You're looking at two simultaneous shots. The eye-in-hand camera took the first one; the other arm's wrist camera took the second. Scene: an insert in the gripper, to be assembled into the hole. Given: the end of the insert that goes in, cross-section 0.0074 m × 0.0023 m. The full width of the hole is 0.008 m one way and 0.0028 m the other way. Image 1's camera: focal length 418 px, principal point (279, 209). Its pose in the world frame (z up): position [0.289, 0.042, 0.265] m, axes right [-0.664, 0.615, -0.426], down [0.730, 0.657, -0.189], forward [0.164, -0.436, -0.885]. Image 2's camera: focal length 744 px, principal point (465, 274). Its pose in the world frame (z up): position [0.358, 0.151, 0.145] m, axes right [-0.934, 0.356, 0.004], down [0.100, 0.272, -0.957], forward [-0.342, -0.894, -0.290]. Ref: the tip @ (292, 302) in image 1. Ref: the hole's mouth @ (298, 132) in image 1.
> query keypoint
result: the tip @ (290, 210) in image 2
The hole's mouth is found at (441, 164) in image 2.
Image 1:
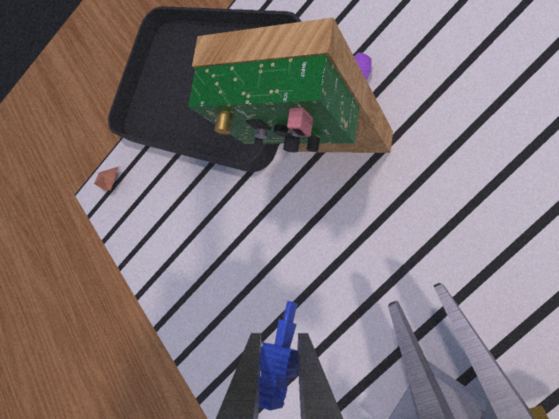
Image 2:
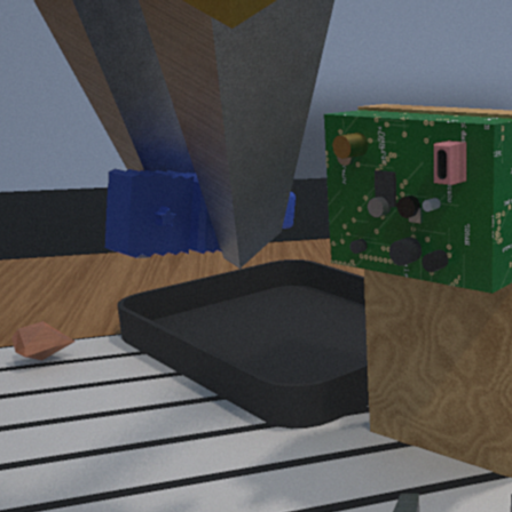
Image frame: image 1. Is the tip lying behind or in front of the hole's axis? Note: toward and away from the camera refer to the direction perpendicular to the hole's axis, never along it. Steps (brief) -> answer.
Image 1: tip at (292, 302), hole at (298, 132)
Image 2: tip at (290, 210), hole at (441, 164)
Let g be the gap along the axis, d the offset away from image 1's camera, and s the offset to the right in image 1
s ≈ 7.1 mm
In image 1 it looks 64.3 mm out along the axis: 0.95 g + 0.32 d - 0.01 s = 64.3
In image 2 it looks 2.1 mm across the axis (down is positive): 0.77 d + 0.64 s = 2.1
Solving: g = 68.8 mm, d = -3.2 mm
Answer: in front
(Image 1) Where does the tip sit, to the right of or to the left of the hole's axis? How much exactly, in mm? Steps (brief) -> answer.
Tip at (292, 302), hole at (298, 132)
Gap along the axis ≈ 68.9 mm
Pushed straight in, it lands at (316, 132)
Its miss has a component of 17.3 px to the right
Scale that way ≈ 2.42 px/mm
Offset = 17.3 / 2.42 = 7.1 mm
Answer: right, 7.1 mm
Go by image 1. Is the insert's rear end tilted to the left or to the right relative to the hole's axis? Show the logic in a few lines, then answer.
Tip at (292, 302)
30 mm back along its center line: (274, 383)
If it were straight, that would be at (281, 382)
The difference has a component of 7.0 px to the left
At about 2.69 px/mm, that's 7.0 / 2.69 = 2.6 mm
Its rear end leans asin(2.6 / 30) = 5° that way, so its tip points to the right
Answer: left
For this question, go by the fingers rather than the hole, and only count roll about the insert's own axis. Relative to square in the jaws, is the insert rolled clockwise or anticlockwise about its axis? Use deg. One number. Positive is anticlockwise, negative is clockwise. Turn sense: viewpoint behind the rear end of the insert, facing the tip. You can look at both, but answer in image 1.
+21
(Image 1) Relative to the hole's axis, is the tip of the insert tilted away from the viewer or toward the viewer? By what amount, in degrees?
away, 8°
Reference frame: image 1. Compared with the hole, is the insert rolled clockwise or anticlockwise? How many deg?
clockwise, 3°
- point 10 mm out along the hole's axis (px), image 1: (295, 155)
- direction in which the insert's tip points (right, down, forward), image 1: [0.23, -0.94, 0.27]
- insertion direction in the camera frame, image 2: [0.52, -0.25, 0.82]
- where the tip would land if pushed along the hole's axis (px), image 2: (465, 167)
